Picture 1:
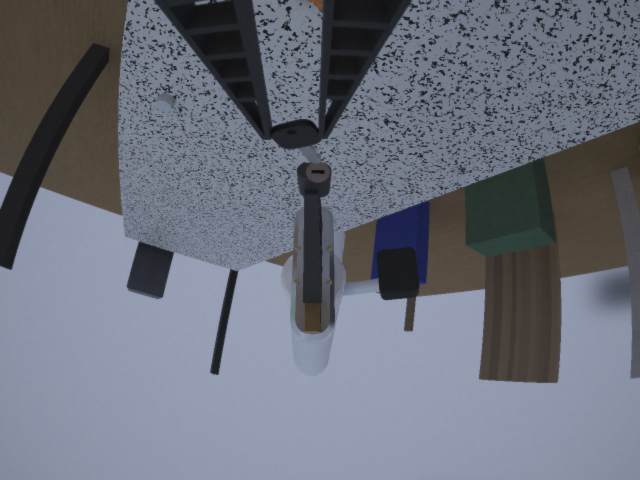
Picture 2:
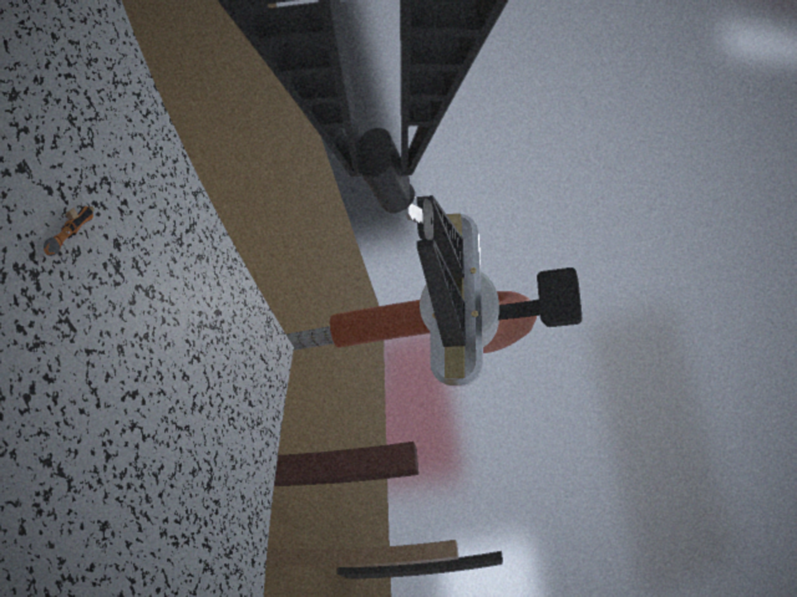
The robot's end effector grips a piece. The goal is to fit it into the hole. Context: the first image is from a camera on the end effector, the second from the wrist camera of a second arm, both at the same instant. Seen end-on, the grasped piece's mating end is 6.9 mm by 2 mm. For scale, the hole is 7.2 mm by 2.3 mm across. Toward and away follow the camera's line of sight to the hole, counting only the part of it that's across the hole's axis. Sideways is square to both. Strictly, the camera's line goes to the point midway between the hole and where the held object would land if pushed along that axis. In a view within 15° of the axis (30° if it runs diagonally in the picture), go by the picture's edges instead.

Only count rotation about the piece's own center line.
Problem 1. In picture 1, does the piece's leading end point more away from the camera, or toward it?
Away
